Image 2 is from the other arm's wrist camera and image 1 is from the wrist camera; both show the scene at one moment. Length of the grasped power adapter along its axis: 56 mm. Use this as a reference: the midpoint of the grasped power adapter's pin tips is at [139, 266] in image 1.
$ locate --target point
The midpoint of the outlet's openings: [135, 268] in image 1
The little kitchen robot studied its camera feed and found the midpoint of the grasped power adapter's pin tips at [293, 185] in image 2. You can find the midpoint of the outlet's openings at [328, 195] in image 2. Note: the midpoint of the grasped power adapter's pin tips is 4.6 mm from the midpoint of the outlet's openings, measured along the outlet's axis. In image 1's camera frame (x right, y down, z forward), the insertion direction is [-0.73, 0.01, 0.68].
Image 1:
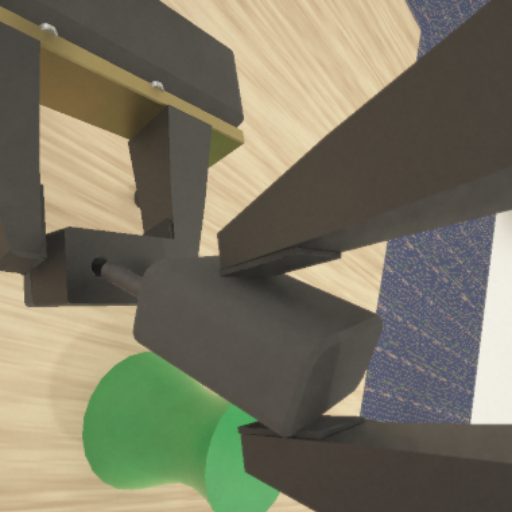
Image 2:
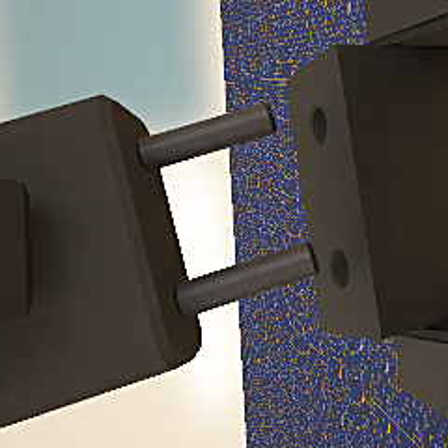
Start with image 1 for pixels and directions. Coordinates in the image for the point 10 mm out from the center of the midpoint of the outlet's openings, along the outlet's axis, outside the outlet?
[159, 265]
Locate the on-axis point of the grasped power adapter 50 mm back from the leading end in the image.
[315, 359]
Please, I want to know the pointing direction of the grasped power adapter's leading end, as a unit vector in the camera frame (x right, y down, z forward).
[-0.77, -0.41, 0.49]
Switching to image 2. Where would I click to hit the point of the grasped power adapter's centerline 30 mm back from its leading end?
[58, 258]
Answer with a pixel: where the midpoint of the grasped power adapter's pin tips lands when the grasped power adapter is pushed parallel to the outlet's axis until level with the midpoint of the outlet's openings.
[325, 181]
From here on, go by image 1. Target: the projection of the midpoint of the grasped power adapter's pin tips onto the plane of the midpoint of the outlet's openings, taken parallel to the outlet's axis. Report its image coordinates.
[128, 268]
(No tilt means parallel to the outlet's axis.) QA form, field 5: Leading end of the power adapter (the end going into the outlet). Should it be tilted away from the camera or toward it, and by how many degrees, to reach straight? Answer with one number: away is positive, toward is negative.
5°
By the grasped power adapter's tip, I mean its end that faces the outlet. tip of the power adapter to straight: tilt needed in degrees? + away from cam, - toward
+5°
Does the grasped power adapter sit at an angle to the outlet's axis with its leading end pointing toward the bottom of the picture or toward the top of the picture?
up
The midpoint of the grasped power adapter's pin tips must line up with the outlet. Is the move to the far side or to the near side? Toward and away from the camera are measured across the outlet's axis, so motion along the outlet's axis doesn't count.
far side
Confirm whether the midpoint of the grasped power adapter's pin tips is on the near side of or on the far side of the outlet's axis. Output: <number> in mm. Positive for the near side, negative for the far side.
1.8
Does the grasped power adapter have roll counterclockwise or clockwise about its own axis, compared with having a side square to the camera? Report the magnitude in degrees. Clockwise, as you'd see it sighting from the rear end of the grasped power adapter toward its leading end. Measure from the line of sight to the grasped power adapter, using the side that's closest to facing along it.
counterclockwise, 24°
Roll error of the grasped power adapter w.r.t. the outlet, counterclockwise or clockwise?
counterclockwise
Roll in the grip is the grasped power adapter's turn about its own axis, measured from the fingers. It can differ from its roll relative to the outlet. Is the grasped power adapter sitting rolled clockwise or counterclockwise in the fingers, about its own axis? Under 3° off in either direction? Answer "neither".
counterclockwise
